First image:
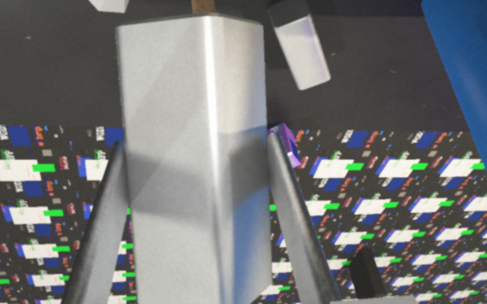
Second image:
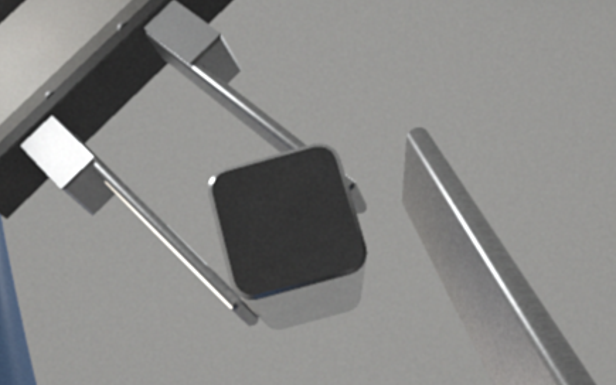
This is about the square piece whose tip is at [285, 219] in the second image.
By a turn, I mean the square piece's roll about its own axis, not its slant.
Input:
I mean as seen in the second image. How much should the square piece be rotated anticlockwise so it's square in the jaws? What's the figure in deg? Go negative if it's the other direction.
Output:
31

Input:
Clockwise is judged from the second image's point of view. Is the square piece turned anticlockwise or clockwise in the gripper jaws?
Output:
clockwise
